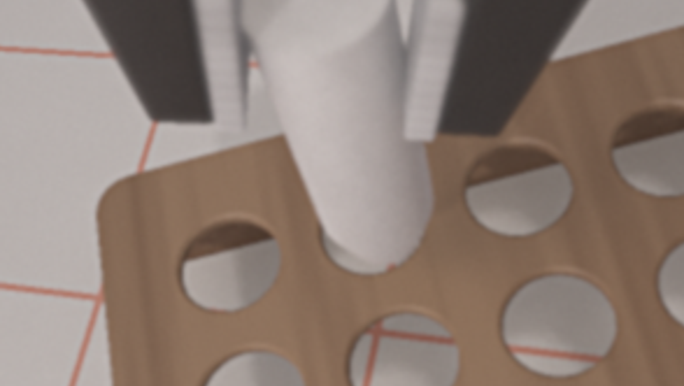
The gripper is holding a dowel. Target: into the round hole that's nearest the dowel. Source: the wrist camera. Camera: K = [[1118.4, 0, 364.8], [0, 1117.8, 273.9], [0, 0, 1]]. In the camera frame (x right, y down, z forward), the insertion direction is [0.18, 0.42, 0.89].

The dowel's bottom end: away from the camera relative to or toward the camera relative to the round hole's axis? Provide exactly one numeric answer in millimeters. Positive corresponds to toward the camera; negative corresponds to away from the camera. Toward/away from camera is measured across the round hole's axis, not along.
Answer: +5.3
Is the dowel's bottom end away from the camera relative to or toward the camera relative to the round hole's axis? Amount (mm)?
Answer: Toward, 5.3 mm
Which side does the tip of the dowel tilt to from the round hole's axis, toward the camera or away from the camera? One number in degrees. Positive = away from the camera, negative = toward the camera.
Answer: +2
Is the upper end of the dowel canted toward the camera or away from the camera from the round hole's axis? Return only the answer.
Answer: Toward
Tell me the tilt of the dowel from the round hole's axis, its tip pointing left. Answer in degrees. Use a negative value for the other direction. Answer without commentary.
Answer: +2
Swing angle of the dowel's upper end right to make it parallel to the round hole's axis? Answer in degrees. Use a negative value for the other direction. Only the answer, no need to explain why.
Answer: -2
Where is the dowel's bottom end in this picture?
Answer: [384, 232]
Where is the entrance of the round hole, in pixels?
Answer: [372, 224]
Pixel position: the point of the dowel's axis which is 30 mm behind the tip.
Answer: [338, 74]
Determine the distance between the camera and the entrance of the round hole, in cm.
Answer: 12.8 cm
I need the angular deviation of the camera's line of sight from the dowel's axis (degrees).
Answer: 27 degrees
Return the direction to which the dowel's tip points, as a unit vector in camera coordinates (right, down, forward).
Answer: [0.14, 0.40, 0.91]
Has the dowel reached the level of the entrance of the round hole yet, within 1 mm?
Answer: No
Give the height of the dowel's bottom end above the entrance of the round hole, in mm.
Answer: 6.9 mm
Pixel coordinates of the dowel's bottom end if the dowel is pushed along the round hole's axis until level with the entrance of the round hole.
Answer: [394, 259]
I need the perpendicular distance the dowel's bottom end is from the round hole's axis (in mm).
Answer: 5.4 mm
